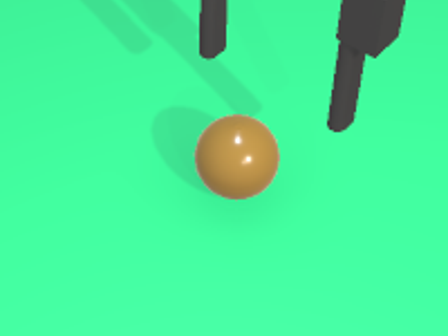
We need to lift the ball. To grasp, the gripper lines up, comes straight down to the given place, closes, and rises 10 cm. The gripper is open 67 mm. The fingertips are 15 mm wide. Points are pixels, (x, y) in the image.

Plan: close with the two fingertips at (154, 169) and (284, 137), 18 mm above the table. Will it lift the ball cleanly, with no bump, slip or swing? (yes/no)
yes
